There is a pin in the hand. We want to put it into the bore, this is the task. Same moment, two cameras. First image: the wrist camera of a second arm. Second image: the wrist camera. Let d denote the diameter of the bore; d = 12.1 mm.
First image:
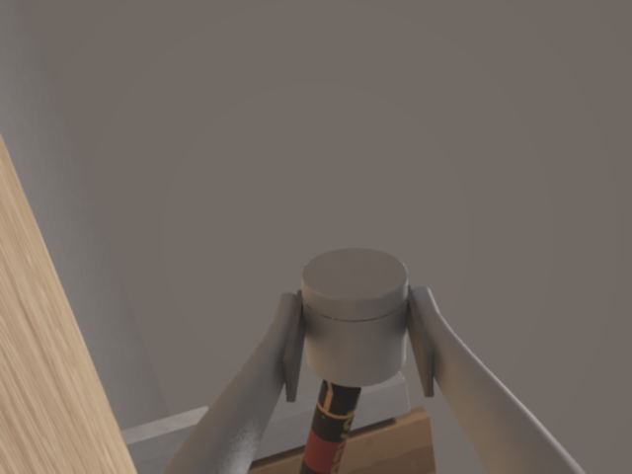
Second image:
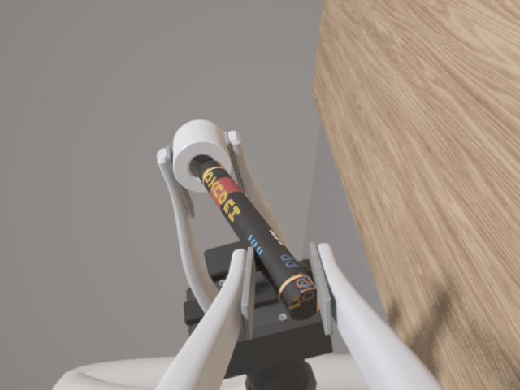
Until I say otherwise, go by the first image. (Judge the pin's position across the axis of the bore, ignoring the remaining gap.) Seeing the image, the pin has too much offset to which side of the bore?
The left
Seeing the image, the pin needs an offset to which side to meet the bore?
The right
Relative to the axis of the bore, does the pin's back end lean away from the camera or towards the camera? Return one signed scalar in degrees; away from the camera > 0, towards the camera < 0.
-4
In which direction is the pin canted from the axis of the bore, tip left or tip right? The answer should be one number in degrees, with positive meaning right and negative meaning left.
14
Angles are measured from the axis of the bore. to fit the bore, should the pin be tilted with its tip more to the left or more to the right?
left
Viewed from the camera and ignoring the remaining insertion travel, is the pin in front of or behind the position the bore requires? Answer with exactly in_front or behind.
behind
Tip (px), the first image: (342, 384)
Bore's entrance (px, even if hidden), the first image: (355, 355)
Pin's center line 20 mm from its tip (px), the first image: (327, 439)
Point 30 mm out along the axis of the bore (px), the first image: (357, 439)
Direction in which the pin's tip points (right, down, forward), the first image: [0.20, -0.90, -0.38]
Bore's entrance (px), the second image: (202, 167)
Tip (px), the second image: (210, 172)
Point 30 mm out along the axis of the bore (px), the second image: (206, 202)
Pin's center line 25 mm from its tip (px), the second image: (231, 201)
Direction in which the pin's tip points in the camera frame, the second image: [-0.40, -0.48, 0.78]
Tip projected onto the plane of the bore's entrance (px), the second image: (209, 158)
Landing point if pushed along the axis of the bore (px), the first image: (340, 347)
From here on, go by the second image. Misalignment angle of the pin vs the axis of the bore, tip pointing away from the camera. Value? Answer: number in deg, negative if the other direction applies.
-1
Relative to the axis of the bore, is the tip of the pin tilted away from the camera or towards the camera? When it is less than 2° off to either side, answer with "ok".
ok
